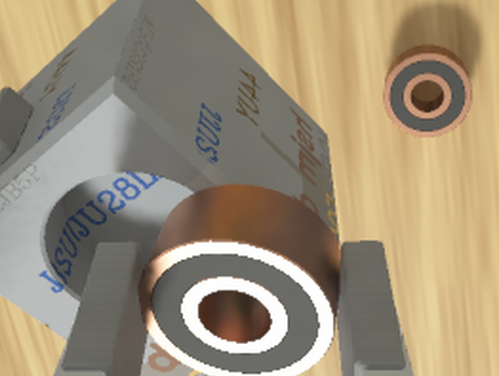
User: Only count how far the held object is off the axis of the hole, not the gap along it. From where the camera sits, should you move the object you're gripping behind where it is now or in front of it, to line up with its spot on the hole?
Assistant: Behind
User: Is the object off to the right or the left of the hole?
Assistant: It's off to the right.
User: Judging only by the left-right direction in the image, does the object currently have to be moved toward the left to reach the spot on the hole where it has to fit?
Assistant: Yes
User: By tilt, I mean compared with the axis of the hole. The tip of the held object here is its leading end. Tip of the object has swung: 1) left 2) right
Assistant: 2
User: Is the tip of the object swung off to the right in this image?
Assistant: Yes.
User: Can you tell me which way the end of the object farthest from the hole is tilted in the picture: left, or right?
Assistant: Left
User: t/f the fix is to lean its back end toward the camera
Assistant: true
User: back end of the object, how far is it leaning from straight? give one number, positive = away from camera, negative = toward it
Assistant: +4°
